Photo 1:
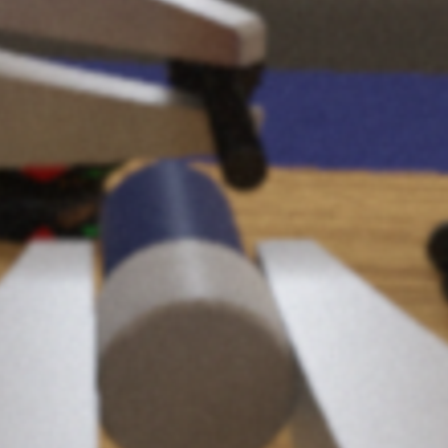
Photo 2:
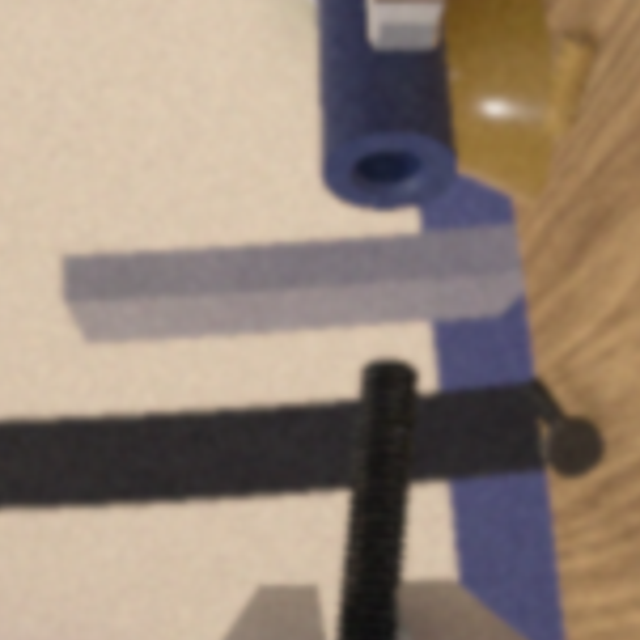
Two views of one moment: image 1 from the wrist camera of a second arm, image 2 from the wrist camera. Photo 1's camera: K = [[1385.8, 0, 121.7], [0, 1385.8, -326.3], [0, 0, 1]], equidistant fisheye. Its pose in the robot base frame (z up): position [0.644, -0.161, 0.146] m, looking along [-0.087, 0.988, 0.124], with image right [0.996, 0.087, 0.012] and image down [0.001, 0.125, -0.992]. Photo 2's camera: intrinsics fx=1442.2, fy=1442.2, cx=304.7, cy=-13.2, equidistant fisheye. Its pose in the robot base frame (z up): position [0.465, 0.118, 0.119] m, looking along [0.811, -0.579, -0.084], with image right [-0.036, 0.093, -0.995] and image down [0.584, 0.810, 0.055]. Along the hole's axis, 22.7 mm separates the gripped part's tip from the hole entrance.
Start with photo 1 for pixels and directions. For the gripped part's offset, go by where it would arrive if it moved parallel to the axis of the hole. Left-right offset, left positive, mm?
-13.0 mm
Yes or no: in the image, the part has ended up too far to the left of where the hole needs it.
No
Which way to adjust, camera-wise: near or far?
Near.
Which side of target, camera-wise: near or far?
Far.
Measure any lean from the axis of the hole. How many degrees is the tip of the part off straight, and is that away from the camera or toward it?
7°, away from the camera
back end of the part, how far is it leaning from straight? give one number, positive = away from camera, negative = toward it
-7°
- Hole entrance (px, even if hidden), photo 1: (166, 223)
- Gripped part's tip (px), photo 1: (245, 172)
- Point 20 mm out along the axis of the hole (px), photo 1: (158, 178)
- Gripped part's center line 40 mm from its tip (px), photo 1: (220, 80)
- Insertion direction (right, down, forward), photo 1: [0.03, -0.04, -1.00]
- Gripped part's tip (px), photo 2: (390, 370)
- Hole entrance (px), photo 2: (389, 173)
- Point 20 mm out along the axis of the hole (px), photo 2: (397, 303)
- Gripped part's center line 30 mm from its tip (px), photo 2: (371, 582)
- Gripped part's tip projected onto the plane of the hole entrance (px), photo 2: (382, 228)
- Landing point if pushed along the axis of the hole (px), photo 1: (263, 221)
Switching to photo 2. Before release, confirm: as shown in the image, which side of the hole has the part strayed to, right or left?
Left
